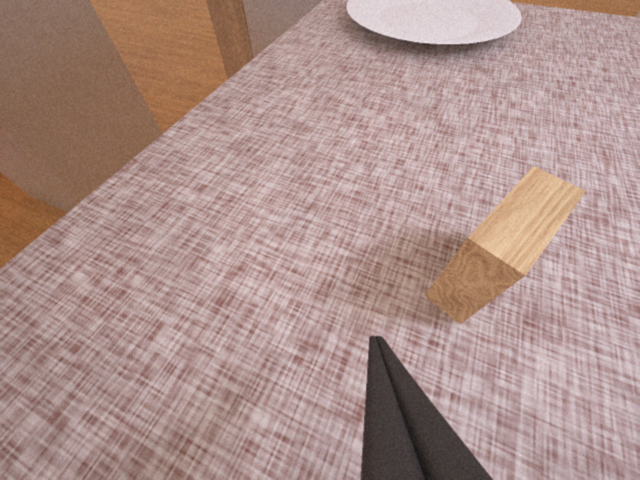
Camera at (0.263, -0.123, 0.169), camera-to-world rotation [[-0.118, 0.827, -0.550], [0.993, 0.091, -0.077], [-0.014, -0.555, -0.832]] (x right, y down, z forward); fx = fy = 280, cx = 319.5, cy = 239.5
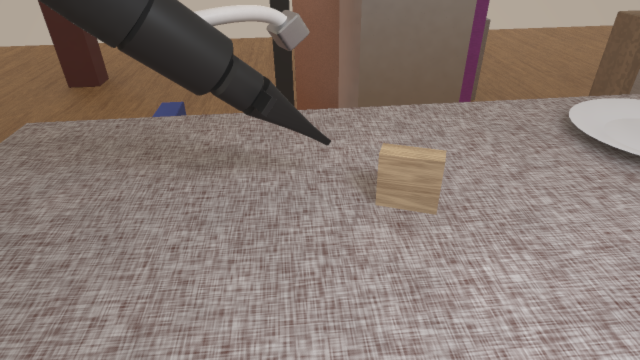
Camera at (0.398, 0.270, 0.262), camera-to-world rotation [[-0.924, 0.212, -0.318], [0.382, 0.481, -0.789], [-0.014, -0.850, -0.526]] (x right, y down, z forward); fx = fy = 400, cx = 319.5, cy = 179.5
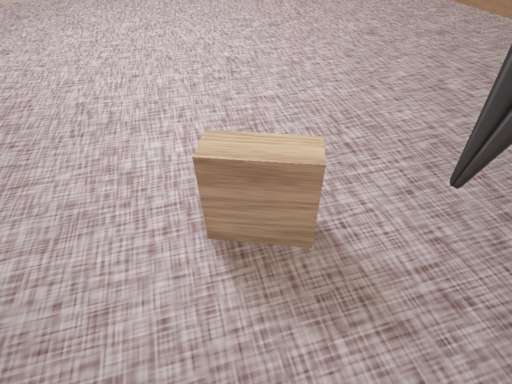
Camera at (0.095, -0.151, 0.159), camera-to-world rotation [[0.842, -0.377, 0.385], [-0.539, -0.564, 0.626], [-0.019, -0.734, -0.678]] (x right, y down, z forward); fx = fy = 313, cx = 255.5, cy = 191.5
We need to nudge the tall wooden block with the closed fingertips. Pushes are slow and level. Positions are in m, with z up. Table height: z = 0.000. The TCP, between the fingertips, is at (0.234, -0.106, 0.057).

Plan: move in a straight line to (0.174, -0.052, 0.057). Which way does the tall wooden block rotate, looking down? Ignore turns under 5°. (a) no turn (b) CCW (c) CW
c

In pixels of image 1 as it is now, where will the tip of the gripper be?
(488, 229)
